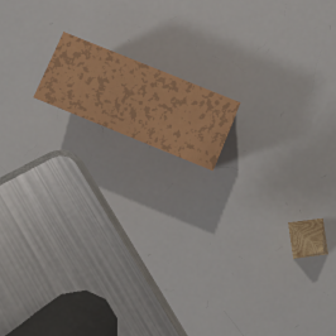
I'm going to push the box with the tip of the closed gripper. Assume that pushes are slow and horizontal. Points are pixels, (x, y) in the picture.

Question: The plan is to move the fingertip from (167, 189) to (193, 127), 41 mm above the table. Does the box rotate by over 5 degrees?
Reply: Yes.
